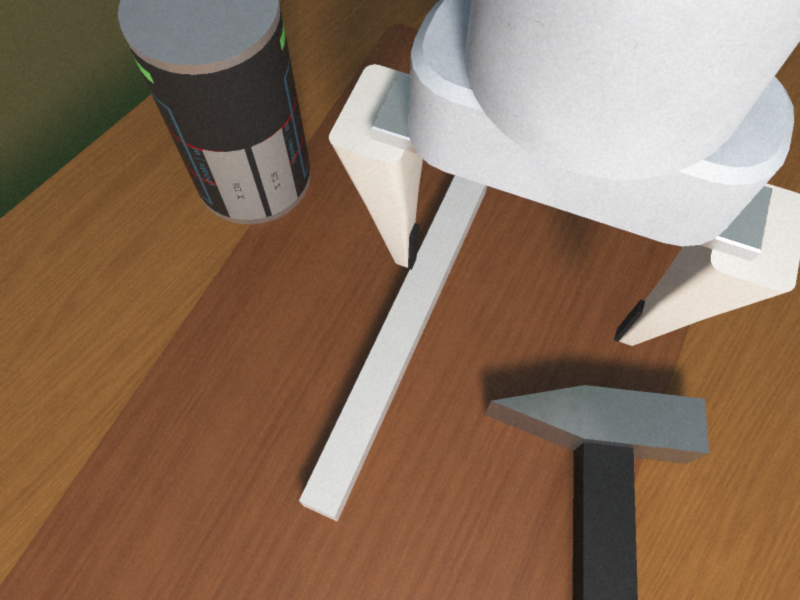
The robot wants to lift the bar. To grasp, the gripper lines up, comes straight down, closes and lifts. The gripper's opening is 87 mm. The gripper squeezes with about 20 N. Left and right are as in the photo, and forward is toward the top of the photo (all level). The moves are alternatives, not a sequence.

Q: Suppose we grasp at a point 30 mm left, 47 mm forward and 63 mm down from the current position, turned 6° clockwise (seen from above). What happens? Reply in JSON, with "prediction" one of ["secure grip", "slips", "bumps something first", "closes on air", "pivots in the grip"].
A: {"prediction": "secure grip"}

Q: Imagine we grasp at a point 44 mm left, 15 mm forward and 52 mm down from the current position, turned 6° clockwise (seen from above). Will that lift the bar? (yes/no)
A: no

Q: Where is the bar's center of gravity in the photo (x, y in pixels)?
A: [404, 327]

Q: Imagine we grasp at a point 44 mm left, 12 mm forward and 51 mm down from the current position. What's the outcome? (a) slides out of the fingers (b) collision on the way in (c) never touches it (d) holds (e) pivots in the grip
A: c

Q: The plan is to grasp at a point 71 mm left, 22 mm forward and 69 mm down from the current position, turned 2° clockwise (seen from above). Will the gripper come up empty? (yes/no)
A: no

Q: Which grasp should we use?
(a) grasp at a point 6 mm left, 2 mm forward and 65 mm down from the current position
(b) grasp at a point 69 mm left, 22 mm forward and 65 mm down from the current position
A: (b)
